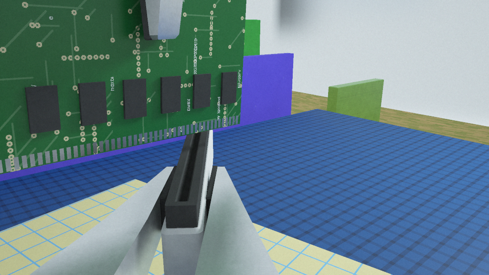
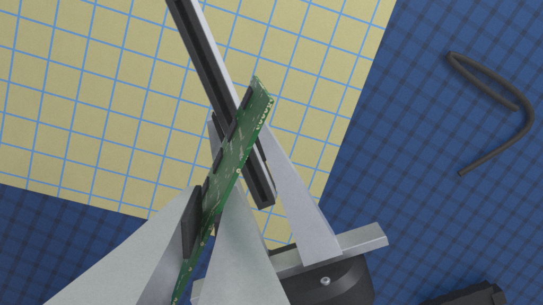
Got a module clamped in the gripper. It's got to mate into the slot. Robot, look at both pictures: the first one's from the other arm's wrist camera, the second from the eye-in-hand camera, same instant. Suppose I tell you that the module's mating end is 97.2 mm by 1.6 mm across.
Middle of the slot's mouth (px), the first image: (194, 146)
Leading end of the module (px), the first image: (138, 144)
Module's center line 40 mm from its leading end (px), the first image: (134, 22)
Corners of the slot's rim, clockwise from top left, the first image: (197, 117), (203, 117), (187, 198), (177, 198)
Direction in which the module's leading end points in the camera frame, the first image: [-0.05, 0.96, 0.29]
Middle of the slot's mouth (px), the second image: (224, 109)
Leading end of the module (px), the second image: (209, 174)
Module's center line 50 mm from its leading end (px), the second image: (206, 225)
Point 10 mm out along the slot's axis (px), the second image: (223, 114)
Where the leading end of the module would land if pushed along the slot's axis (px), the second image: (210, 168)
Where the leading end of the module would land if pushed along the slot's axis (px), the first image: (140, 168)
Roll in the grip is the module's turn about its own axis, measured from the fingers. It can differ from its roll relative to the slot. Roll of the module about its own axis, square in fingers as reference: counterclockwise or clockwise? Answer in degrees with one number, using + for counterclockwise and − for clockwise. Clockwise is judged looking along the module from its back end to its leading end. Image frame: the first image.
-25.6
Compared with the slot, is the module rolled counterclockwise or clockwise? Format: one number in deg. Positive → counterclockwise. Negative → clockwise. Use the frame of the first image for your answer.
-47.1
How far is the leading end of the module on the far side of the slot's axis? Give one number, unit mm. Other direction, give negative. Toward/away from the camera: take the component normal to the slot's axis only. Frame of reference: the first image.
-20
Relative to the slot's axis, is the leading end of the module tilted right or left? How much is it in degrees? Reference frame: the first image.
Left, 3.1°
